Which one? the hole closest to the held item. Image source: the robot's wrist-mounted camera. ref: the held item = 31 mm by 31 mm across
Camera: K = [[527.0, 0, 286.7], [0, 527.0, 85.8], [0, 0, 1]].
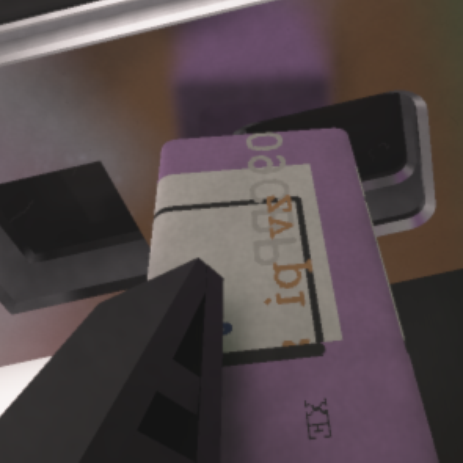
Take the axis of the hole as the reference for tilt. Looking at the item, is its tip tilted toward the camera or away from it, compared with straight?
toward
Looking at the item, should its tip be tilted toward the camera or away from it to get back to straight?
away
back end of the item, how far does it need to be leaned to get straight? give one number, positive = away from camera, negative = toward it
-5.4°
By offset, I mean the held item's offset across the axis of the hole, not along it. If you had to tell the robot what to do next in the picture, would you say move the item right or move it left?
I'd say move it right.
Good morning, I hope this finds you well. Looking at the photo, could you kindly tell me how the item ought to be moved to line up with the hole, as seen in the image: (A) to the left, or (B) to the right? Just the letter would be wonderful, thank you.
B
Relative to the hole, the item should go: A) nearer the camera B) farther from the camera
B
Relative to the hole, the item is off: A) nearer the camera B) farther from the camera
A
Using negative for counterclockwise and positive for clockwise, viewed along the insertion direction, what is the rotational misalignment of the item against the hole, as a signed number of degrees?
+12.1°
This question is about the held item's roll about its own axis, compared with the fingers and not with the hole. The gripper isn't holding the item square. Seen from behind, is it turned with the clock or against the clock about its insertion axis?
It's turned with the clock.
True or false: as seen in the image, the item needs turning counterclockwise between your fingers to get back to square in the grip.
True
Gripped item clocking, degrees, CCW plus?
-32.0°
